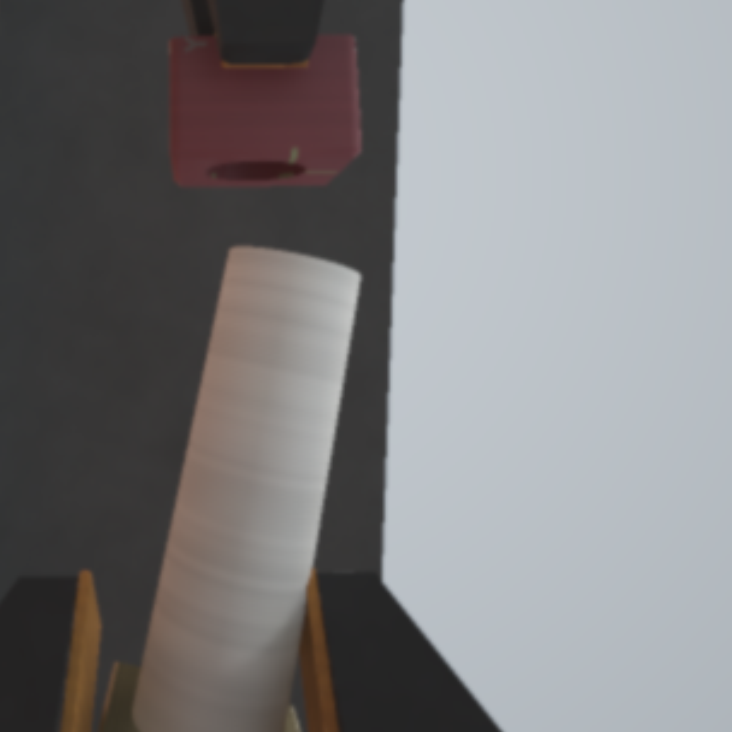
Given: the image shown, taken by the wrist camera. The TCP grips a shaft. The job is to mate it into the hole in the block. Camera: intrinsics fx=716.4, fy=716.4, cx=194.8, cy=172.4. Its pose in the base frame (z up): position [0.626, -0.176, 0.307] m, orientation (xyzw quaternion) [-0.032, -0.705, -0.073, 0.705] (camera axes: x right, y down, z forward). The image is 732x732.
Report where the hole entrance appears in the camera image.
(255, 171)

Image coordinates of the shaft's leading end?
(293, 263)

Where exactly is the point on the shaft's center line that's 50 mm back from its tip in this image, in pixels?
(219, 659)

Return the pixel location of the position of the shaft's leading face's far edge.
(291, 272)

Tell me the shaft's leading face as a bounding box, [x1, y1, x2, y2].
[230, 247, 359, 279]

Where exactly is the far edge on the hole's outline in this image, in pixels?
(256, 180)

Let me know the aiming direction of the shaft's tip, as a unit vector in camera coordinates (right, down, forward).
[0.22, -0.95, 0.24]

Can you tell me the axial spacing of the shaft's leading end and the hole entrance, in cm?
1.9 cm

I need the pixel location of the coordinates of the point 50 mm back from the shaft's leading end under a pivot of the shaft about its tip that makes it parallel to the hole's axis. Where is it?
(309, 661)

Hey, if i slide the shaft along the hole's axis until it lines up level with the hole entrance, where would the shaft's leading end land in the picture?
(288, 134)

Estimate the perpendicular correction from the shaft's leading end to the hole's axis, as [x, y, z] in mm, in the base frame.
[-25.8, 9.4, -2.2]

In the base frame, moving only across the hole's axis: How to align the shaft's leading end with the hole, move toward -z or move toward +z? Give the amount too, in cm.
-z, 0.2 cm

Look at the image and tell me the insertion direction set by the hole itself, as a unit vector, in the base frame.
[-0.34, -0.94, -0.07]

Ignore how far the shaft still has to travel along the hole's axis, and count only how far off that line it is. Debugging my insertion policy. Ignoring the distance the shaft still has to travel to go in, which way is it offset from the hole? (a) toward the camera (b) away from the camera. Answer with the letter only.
a

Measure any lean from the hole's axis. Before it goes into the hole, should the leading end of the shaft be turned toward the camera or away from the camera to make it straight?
toward

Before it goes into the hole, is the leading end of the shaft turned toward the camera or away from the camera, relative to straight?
away

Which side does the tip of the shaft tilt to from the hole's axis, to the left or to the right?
right

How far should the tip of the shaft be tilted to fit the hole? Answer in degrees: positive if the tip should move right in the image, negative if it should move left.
-13°

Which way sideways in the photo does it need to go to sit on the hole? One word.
left
